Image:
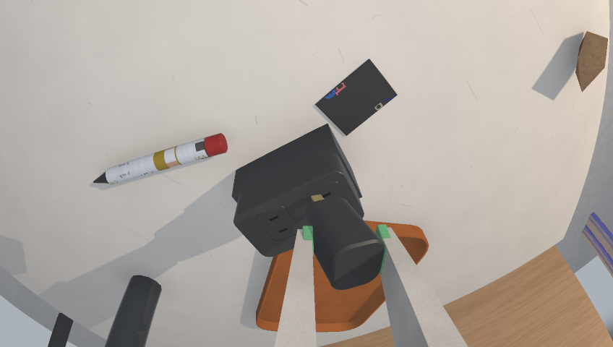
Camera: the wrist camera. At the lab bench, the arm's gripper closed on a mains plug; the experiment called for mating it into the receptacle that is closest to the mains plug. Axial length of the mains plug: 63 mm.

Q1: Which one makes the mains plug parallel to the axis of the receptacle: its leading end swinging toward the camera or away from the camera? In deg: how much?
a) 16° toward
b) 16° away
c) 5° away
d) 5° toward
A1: d
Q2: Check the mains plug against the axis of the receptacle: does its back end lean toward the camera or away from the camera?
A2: Toward
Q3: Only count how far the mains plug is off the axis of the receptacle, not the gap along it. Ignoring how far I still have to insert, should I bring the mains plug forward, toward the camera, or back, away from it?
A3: I should bring it back.
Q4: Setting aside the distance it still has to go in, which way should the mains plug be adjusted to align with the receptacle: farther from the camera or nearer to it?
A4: Farther
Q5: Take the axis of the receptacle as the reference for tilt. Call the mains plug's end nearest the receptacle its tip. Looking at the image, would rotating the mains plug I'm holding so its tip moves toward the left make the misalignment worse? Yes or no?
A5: Yes
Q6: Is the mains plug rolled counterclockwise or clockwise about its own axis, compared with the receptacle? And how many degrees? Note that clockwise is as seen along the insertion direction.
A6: Clockwise, 29°
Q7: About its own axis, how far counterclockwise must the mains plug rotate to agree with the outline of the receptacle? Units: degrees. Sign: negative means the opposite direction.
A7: 29
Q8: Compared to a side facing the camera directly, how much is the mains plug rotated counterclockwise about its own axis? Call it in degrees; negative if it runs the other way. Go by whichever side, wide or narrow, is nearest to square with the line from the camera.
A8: -30
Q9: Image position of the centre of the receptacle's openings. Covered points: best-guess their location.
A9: (329, 202)
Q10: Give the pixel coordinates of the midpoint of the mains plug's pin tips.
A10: (315, 204)
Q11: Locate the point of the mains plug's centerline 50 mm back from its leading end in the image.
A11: (348, 251)
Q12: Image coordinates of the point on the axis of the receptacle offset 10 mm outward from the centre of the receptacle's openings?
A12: (331, 211)
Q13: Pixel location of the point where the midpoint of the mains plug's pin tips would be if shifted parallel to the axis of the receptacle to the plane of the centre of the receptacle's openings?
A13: (315, 201)
